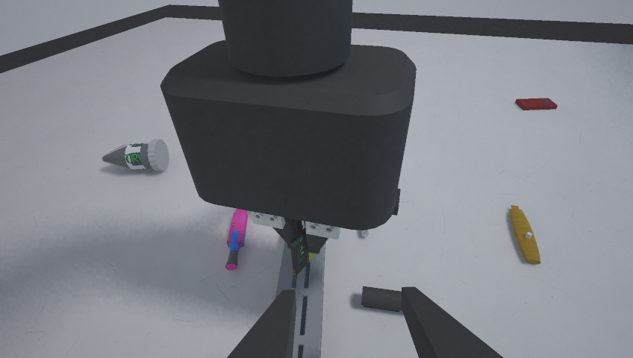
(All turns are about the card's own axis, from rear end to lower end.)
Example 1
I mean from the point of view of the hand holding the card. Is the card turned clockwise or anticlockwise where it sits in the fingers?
Clockwise
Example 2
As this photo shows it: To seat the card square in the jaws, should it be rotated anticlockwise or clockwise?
Anticlockwise
